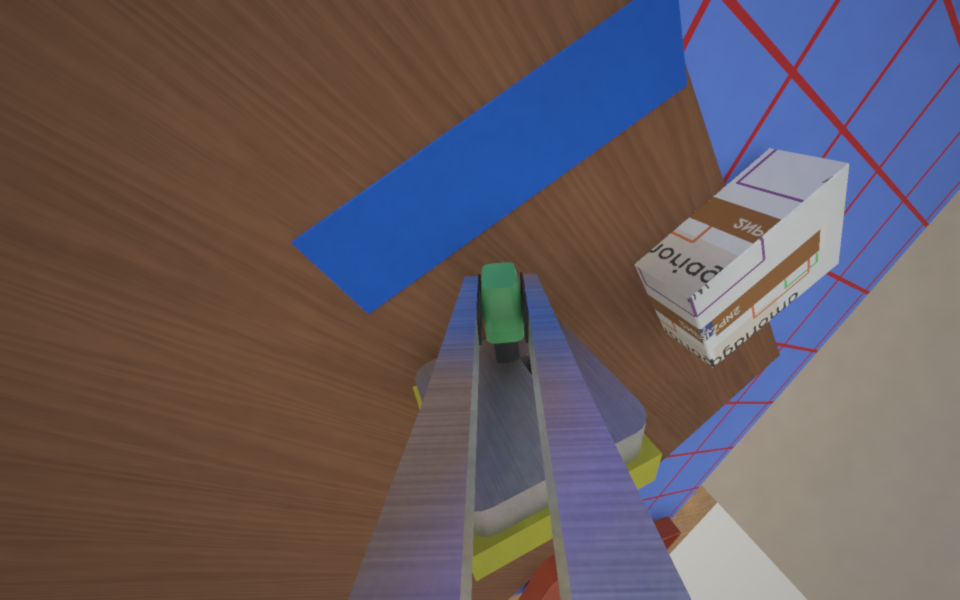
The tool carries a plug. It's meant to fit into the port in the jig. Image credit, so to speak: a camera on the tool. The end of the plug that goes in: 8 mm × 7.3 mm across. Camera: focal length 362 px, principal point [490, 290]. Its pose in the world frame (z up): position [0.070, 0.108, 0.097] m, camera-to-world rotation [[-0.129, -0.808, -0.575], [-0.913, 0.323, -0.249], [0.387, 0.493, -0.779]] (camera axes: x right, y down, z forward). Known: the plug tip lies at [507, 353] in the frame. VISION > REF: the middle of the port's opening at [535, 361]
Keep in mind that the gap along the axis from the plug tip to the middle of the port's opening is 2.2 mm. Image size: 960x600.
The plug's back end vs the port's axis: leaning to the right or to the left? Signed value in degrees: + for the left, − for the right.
-1
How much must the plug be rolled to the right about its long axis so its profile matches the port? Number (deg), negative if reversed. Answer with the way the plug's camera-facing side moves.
23
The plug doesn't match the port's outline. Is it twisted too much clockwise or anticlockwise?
clockwise
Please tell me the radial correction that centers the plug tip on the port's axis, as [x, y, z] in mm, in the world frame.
[0.0, -7.0, 5.8]
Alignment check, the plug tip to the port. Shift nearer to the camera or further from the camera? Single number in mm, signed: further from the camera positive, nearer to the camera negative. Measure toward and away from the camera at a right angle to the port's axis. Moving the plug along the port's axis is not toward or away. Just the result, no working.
-3
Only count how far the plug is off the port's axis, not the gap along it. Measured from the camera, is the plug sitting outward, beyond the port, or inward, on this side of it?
Outward
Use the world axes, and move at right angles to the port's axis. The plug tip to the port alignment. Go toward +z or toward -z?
+z
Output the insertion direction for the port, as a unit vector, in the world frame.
[-1.00, 0.00, 0.00]
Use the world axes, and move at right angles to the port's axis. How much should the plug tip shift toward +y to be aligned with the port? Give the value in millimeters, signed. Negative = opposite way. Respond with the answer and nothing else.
-7
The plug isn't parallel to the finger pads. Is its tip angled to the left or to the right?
right
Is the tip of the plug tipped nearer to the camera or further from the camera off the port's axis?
further
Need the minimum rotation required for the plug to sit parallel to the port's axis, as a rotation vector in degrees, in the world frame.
[0, 3, 0]
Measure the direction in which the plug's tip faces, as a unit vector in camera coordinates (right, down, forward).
[0.11, 0.78, 0.61]
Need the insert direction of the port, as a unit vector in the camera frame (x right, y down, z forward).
[0.13, 0.81, 0.58]
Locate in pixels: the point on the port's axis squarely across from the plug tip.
[535, 357]
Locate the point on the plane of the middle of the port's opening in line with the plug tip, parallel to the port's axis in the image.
[508, 358]
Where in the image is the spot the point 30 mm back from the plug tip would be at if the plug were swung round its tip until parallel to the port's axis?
[496, 276]
